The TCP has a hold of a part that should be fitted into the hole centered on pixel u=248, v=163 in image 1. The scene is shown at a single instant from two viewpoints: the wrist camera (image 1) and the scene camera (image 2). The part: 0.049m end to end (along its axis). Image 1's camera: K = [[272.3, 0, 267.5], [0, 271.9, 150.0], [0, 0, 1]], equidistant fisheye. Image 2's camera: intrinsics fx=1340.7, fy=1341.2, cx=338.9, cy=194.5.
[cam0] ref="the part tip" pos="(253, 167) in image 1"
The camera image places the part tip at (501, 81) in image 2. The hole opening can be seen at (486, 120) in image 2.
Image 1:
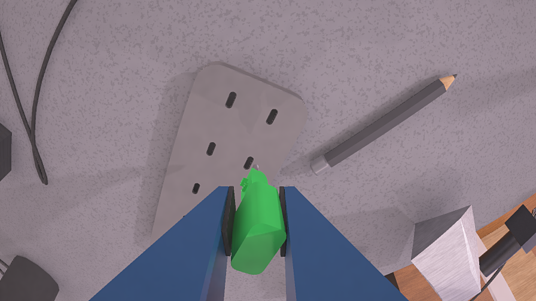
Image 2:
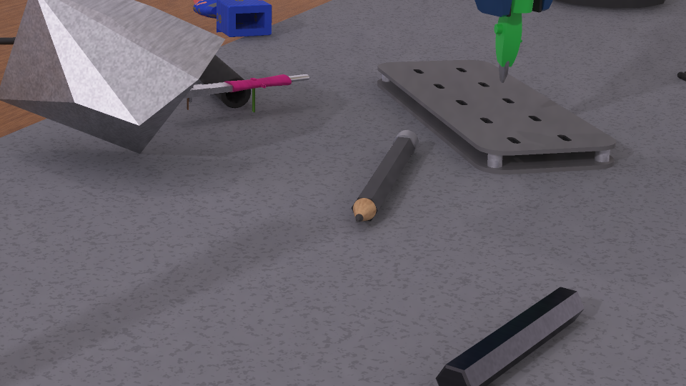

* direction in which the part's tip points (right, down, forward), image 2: [-0.08, 0.88, 0.47]
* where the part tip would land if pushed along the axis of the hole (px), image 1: (254, 146)
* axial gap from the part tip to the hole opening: 16.6 mm
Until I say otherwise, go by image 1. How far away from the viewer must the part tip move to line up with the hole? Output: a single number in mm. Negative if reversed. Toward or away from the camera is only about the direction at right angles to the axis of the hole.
9.5
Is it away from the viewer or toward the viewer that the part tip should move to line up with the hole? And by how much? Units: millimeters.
9.5 mm away
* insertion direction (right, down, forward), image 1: [0.00, -0.52, 0.86]
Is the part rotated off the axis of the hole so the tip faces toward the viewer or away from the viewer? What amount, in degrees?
10° away
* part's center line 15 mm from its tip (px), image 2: (507, 41)
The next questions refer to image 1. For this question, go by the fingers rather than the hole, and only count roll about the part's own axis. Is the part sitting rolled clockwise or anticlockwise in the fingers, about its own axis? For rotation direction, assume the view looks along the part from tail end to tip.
clockwise
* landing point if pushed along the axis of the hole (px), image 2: (498, 127)
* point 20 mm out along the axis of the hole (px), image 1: (245, 190)
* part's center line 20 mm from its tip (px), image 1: (254, 192)
